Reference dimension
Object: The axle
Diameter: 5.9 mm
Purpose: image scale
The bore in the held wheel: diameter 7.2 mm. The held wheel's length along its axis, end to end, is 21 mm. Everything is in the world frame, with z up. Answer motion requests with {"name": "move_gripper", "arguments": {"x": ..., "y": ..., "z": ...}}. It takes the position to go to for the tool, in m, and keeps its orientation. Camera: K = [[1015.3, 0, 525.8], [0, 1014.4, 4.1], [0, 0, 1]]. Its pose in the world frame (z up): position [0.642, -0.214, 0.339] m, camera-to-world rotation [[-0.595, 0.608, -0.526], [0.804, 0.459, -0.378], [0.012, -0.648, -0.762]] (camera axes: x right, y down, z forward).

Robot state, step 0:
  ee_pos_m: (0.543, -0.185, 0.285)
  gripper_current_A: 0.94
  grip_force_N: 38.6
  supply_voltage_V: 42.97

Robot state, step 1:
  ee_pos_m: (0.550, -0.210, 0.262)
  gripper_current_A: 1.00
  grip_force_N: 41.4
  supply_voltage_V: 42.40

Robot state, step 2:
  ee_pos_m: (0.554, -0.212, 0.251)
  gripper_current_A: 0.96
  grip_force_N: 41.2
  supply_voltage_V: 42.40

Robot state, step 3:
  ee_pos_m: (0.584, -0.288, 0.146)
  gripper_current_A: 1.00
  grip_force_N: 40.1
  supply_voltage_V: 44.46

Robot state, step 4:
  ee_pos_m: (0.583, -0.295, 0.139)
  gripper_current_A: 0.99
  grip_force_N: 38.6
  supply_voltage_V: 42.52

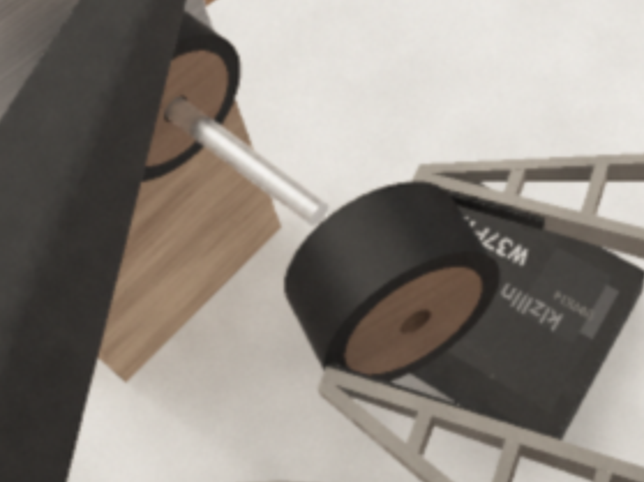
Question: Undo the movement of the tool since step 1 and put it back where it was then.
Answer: {"name": "move_gripper", "arguments": {"x": 0.550, "y": -0.210, "z": 0.262}}

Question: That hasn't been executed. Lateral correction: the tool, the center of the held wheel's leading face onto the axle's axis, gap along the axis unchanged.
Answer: {"name": "move_gripper", "arguments": {"x": 0.584, "y": -0.295, "z": 0.140}}

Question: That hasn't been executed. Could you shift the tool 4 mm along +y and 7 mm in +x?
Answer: {"name": "move_gripper", "arguments": {"x": 0.590, "y": -0.291, "z": 0.139}}
